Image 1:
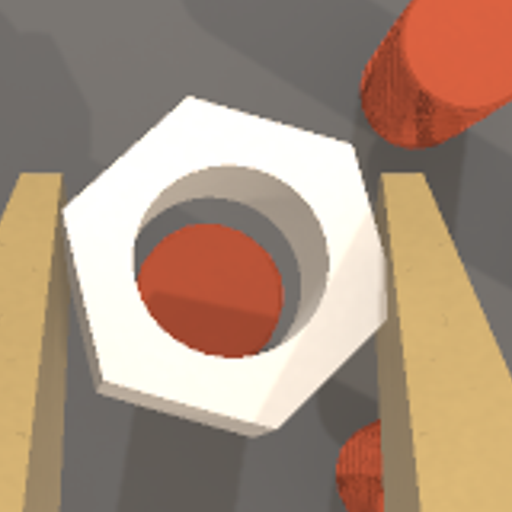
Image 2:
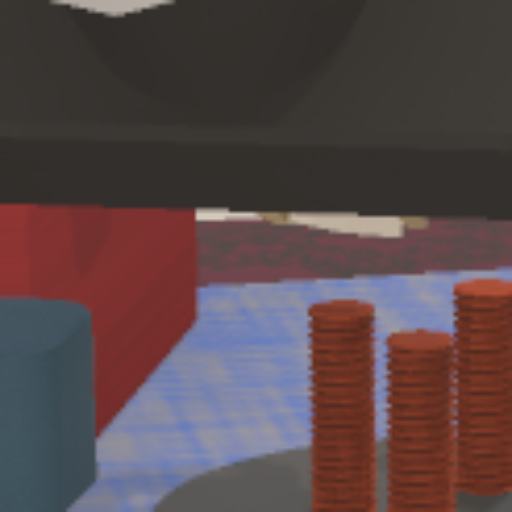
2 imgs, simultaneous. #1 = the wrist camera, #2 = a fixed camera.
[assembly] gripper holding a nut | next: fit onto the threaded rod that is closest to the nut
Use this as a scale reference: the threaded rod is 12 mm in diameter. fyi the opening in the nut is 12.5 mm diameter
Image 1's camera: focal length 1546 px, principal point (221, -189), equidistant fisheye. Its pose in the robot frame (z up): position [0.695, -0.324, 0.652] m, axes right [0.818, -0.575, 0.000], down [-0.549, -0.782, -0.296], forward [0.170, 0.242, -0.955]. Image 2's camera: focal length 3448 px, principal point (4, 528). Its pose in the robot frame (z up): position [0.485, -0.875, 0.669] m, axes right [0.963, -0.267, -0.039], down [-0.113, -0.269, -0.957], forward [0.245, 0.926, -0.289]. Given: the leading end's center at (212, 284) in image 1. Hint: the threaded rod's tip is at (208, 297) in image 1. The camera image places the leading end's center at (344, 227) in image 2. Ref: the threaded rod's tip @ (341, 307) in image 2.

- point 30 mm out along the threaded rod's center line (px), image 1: (204, 304)
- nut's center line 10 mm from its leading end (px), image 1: (231, 261)
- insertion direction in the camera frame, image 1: [0.00, 0.30, 0.96]
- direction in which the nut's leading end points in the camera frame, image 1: [-0.12, 0.44, 0.89]
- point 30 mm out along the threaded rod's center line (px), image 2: (339, 136)
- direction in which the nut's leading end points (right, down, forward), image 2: [-0.13, 0.97, 0.19]
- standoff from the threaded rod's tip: 14 mm
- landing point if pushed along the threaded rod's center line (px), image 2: (345, 305)
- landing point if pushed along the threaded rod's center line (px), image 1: (213, 283)
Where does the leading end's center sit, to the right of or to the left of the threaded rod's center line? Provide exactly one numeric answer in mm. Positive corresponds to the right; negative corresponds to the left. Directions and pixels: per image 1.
0
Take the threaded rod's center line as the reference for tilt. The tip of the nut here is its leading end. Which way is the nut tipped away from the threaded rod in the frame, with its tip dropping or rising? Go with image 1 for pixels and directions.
dropping
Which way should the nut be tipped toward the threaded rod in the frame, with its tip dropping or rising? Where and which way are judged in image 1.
rising
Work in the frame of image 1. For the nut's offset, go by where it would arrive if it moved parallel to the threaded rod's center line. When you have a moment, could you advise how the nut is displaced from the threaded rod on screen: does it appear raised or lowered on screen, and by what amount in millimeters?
Raised, 1 mm
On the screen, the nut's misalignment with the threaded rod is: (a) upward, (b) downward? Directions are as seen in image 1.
(a) upward
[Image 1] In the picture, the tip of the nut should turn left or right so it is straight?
right
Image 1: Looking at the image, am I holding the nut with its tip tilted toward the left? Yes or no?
Yes
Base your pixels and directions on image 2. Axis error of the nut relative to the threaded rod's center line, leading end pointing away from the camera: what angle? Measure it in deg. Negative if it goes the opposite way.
-7
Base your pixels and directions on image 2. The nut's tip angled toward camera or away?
toward
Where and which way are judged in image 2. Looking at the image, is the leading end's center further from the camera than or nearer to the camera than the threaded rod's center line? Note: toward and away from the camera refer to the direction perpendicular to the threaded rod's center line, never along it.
further
